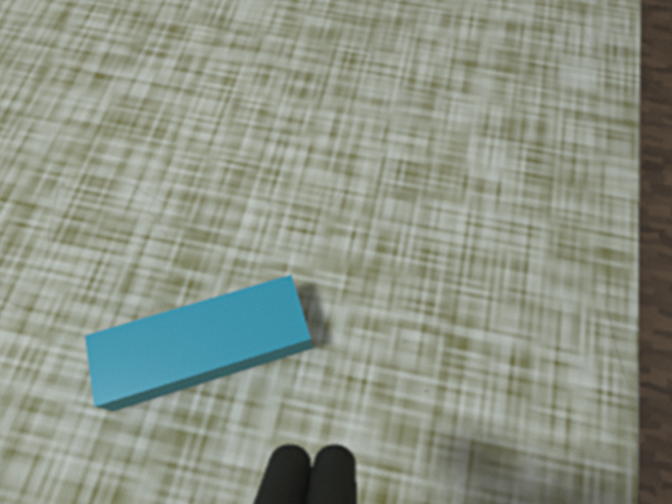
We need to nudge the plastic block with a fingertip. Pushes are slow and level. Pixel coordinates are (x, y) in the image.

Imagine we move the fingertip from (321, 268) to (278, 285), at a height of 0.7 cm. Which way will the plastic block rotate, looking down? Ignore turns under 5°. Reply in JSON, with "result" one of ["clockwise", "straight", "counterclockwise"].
{"result": "straight"}
